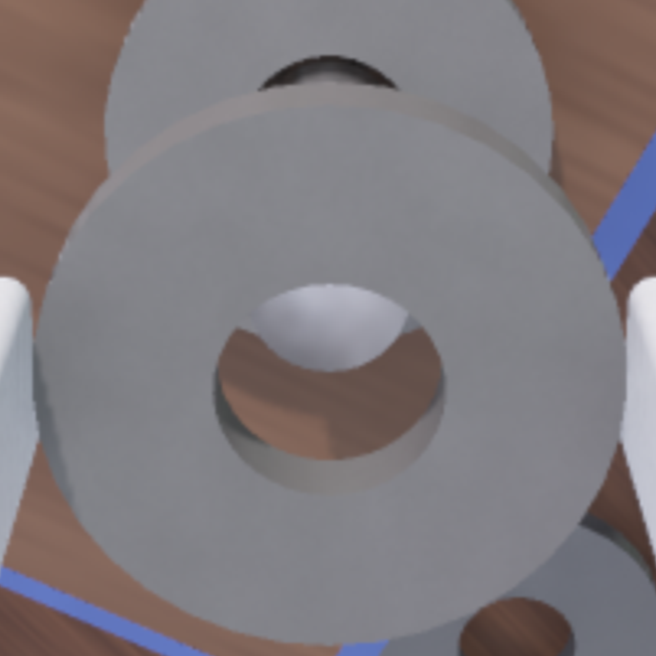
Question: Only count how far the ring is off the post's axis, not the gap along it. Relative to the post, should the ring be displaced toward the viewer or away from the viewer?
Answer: Toward the viewer
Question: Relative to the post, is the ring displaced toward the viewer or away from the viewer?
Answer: Away from the viewer
